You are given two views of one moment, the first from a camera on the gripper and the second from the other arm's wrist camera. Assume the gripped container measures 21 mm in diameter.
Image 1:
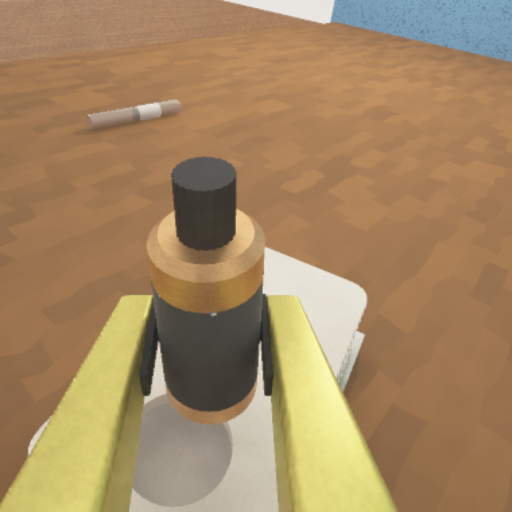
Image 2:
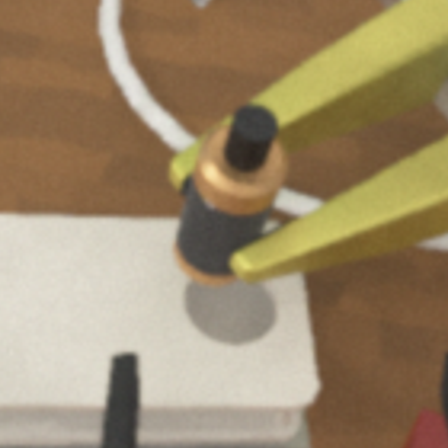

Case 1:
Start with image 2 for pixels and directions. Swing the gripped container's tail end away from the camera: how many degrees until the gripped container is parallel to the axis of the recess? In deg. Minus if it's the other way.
2

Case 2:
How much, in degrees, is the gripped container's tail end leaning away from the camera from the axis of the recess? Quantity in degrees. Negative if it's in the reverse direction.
-2

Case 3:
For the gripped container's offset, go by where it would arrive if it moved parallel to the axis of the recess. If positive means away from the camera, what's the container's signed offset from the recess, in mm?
+1 mm

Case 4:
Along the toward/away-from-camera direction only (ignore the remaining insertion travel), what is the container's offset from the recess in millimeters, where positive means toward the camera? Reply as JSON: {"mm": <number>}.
{"mm": -1}

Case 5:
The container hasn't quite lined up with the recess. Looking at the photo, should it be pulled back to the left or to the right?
It should be pulled back to the right.

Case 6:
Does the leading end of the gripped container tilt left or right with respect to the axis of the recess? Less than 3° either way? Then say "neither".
neither

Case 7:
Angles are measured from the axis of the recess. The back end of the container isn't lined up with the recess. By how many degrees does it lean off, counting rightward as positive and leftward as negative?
+2°
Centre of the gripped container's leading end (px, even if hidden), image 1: [211, 384]
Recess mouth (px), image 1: [177, 443]
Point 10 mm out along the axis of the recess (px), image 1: [177, 421]
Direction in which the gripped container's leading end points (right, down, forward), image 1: [0.00, 0.83, 0.56]
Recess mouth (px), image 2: [231, 302]
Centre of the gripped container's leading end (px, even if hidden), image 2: [211, 255]
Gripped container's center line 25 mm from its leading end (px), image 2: [228, 203]
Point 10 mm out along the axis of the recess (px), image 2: [237, 283]
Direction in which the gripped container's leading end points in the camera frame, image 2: [-0.15, 0.53, 0.83]
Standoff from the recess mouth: 17 mm
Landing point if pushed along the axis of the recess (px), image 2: [202, 289]
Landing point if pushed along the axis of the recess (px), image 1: [209, 424]

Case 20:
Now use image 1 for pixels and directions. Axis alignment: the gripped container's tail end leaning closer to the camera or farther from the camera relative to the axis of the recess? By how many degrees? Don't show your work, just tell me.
1° farther
